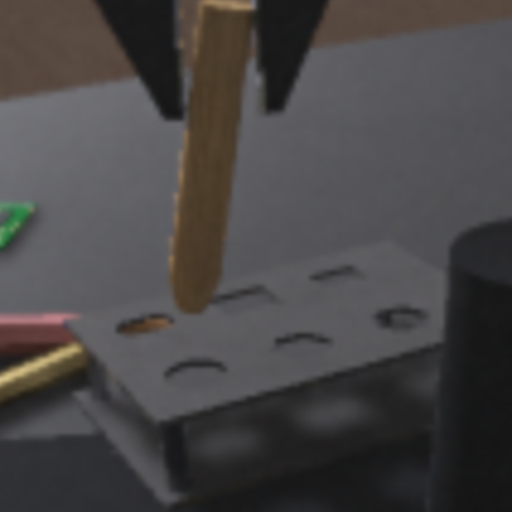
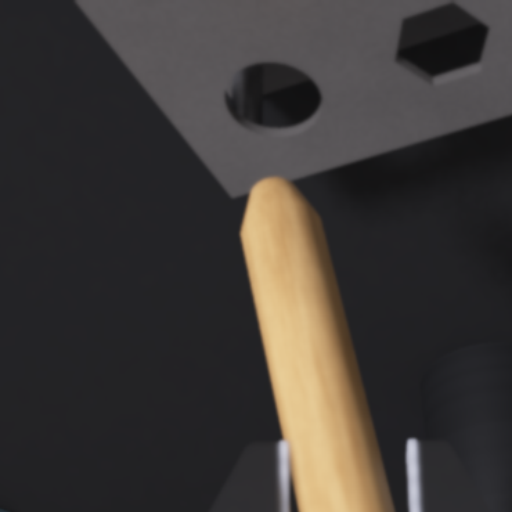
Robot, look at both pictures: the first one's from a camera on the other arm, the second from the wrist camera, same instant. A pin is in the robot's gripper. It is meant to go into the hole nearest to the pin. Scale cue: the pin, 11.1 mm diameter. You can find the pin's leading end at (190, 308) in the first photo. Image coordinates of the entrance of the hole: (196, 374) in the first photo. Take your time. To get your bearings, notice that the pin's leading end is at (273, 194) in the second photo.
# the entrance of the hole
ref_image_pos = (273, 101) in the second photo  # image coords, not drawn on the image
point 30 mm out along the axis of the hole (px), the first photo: (185, 246)
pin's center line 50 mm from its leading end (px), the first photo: (218, 78)
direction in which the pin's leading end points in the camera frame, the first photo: [-0.12, 0.95, 0.30]
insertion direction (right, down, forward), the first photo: [0.07, 0.93, 0.35]
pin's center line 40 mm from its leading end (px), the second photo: (329, 434)
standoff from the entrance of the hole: 16.2 mm
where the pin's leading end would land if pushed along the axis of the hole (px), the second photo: (274, 106)
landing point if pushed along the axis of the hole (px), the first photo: (196, 376)

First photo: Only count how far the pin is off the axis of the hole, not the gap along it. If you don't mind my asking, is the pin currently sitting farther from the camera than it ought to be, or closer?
closer

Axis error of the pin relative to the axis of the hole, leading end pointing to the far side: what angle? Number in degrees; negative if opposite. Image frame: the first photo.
-2.4

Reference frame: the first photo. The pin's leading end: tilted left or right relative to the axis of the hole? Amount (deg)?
left, 10.8 deg

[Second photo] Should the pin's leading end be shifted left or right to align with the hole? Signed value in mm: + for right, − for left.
-0.1

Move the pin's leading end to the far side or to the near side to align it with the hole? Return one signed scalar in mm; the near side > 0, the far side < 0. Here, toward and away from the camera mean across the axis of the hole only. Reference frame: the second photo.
+1.1

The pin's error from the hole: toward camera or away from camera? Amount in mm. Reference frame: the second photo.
Away from camera, 1.1 mm.
